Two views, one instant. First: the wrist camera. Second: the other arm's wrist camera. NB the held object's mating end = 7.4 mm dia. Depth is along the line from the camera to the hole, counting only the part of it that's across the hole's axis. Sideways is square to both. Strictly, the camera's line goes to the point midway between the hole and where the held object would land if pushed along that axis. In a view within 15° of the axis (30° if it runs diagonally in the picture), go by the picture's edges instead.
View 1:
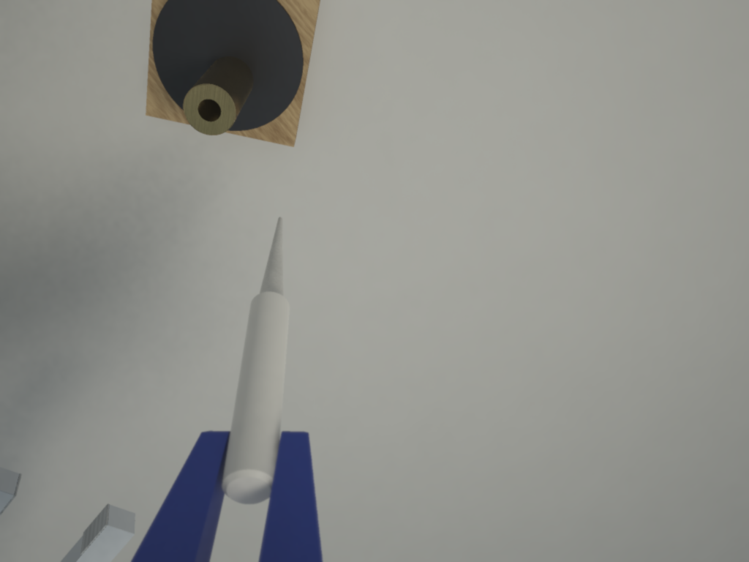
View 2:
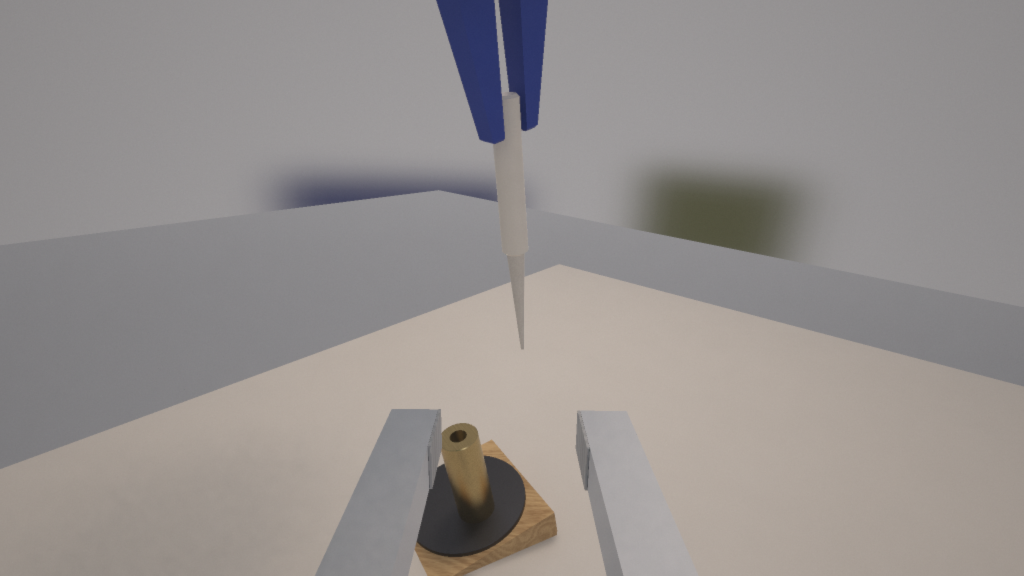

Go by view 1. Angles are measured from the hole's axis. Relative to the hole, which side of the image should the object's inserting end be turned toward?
Right
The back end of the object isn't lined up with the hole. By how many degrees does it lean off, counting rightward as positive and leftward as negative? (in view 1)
+3.7°
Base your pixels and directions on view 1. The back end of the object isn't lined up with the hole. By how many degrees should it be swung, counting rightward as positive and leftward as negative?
-3.7°
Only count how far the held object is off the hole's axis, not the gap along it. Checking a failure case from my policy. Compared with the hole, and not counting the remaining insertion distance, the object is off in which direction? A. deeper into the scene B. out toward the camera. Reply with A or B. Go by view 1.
A
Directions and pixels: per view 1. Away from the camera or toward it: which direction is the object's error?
Away from the camera.
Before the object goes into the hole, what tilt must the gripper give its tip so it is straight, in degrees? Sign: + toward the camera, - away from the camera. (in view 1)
-3.4°
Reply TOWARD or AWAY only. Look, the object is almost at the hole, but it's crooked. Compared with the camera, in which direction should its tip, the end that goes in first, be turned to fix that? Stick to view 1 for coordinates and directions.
AWAY
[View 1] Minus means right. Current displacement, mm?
-37.7 mm
